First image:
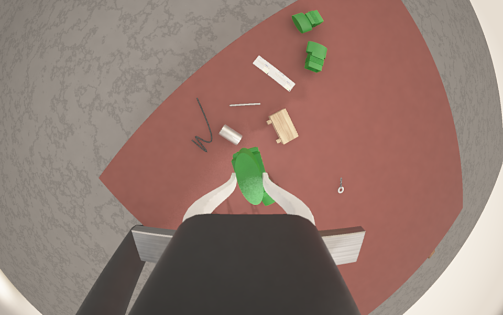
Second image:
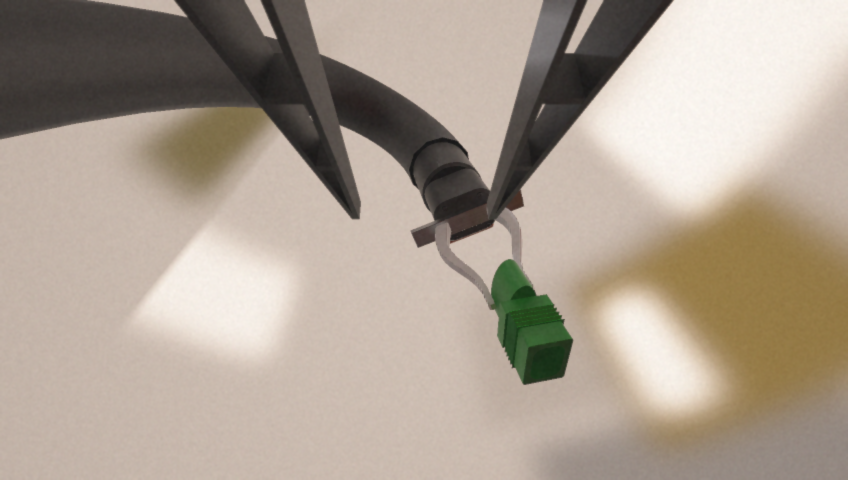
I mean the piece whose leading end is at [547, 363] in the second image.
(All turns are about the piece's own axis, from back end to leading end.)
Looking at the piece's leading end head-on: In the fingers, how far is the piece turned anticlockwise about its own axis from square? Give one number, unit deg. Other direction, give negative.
-16

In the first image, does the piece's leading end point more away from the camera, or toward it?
away

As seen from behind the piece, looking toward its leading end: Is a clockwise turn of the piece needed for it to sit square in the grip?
yes
